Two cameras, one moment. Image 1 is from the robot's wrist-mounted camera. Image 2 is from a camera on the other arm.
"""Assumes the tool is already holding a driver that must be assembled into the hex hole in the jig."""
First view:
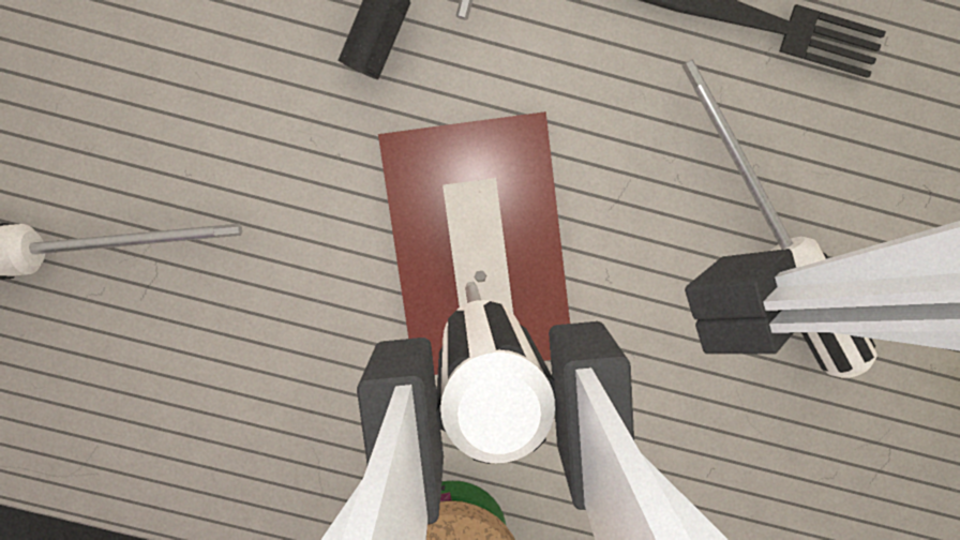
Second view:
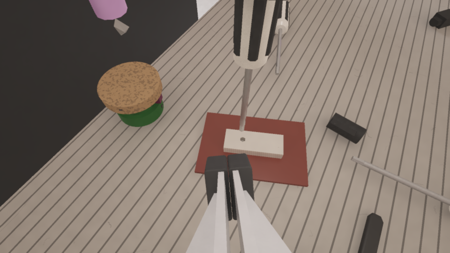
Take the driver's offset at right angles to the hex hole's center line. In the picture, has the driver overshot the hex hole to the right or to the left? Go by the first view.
It has overshot to the left.
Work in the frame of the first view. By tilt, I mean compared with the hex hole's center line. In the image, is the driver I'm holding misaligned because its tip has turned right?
No
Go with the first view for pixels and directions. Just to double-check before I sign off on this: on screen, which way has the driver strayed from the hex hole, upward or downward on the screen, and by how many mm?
Downward, 2.6 mm
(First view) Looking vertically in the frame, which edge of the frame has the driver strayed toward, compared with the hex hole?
The bottom edge
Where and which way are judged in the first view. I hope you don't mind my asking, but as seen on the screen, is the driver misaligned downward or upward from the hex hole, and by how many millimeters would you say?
Downward, 2.6 mm
